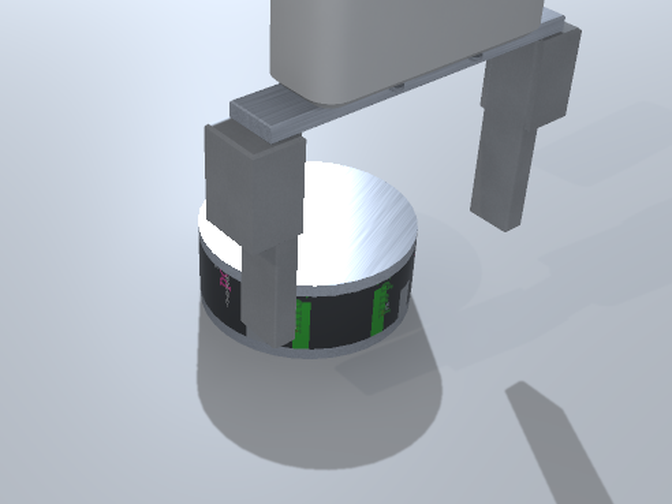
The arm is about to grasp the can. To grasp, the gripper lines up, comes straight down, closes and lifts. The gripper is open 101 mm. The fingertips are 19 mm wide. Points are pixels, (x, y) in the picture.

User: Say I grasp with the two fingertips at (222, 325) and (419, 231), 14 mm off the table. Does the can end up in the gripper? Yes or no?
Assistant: Yes
